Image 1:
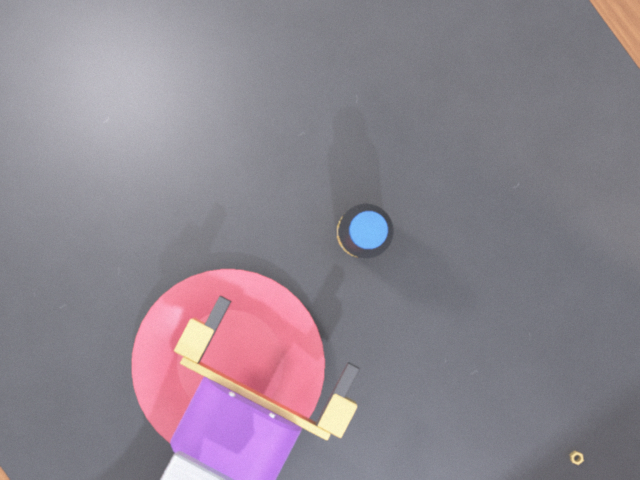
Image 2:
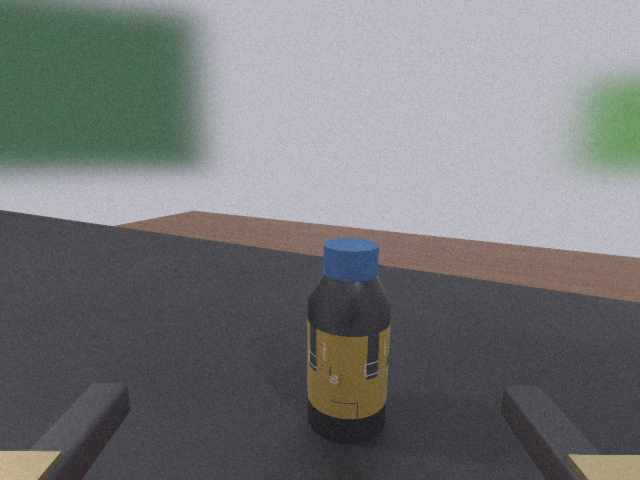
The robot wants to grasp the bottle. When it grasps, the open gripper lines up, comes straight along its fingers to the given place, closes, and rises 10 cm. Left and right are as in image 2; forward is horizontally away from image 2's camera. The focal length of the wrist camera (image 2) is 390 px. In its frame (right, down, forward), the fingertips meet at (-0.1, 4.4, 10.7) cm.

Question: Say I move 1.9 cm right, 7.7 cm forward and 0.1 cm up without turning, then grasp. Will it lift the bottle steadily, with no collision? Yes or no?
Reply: No

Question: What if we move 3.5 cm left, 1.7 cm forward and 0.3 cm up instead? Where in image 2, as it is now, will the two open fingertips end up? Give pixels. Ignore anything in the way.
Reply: (42, 356) and (367, 358)

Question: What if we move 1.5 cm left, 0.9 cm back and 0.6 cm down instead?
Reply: (56, 439) and (457, 441)

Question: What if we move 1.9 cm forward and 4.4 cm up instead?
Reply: (144, 227) and (490, 230)

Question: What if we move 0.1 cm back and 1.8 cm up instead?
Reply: (119, 339) and (512, 342)

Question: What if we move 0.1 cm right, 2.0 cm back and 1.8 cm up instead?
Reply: (80, 383) and (558, 387)

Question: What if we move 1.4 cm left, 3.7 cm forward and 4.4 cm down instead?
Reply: (149, 437) and (410, 439)
